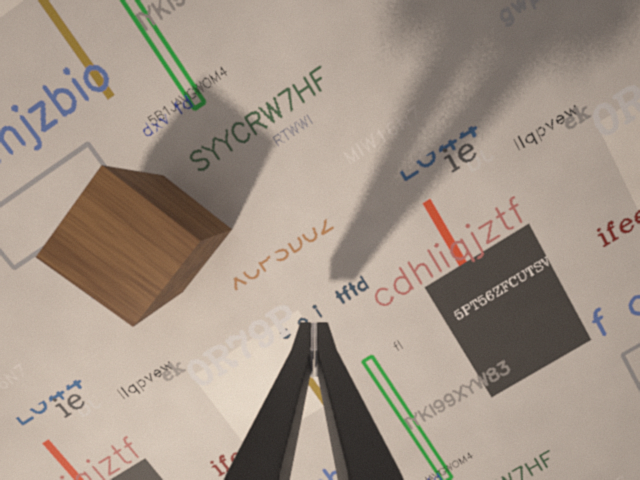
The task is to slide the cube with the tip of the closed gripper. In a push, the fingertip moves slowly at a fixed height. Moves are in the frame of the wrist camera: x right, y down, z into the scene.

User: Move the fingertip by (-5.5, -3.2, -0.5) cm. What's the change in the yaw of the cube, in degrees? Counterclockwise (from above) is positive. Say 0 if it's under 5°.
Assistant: 0

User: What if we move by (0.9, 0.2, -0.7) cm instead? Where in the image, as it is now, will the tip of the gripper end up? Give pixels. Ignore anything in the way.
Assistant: (336, 344)

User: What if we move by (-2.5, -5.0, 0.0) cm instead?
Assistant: (254, 212)

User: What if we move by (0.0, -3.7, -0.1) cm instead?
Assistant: (314, 244)

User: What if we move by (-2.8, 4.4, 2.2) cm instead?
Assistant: (258, 409)

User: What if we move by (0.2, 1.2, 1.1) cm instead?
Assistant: (319, 353)

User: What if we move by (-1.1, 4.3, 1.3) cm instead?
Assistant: (290, 418)
